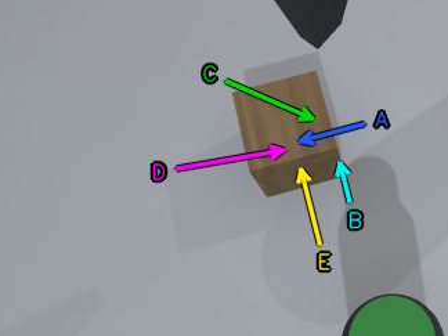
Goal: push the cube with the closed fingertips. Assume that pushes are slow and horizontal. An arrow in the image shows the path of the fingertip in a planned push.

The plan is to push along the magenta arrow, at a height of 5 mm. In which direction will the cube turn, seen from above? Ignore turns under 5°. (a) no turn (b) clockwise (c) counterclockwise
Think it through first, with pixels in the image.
The push goes from (177, 168) to (282, 150).
In the image, it goes mostly right.
The center of mass is at (290, 136). Projected to the push's height, it's at (295, 147).
The push's line passes through the center of mass.
Pushing right, through the center of mass, slides it with almost no turn.
Answer: a
